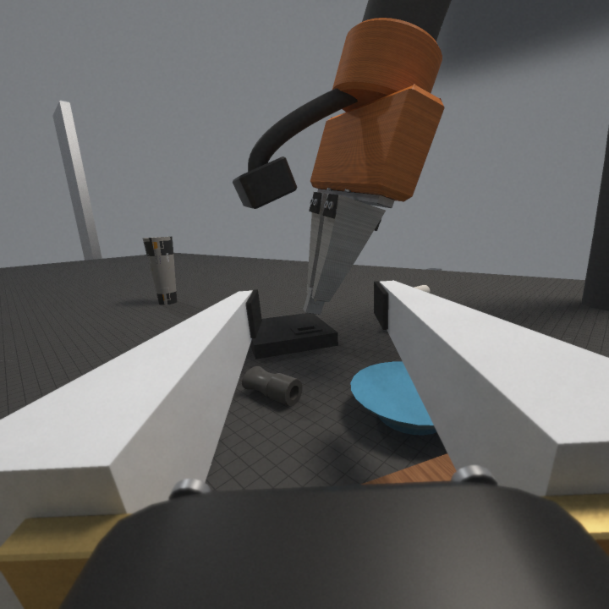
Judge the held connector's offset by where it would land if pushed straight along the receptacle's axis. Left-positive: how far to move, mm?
5.5 mm

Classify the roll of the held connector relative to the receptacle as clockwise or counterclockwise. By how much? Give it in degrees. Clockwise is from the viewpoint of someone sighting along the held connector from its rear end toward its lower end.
Unclear from this view: somewhere between 13° clockwise and 15° counterclockwise. I'd look again from closer, or from another side.

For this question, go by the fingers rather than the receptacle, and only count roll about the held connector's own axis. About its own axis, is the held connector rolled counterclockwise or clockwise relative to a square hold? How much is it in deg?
Can't tell exactly from this view: probably between 11° clockwise and 17° counterclockwise. A closer look or another angle would help.

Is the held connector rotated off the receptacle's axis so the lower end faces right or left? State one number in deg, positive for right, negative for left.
-18

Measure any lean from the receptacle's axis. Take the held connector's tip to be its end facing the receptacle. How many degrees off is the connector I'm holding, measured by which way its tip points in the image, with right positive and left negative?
-18°

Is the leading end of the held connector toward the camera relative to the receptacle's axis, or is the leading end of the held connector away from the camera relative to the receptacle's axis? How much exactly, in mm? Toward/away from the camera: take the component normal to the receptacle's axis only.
Can't tell exactly from this view: probably between 5.0 mm toward and 7.0 mm away. I'd look again from closer, or from another side.

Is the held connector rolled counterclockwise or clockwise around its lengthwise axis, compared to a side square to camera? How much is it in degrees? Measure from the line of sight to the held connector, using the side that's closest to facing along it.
Unclear from this view: somewhere between 8° counterclockwise and 36° counterclockwise. I'd look again from closer, or from another side.

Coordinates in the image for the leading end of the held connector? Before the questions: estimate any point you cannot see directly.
(311,312)

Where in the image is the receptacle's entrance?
(306,328)

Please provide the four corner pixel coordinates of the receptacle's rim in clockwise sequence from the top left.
(296,328), (313,326), (316,328), (299,331)

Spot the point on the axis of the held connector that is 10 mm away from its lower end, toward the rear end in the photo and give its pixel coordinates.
(314,302)

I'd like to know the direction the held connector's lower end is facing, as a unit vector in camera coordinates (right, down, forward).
[-0.27, 0.92, 0.28]

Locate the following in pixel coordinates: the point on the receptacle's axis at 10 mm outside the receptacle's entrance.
(305,318)

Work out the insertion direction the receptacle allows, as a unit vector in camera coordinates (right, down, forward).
[0.05, 0.97, 0.25]

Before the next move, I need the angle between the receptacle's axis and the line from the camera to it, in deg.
71°

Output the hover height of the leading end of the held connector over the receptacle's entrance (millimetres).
13.9 mm

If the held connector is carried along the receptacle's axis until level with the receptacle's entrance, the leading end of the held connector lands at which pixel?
(312,326)

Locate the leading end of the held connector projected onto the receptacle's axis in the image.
(305,314)

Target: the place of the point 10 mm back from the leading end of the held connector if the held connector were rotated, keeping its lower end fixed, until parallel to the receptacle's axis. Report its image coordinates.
(311,301)
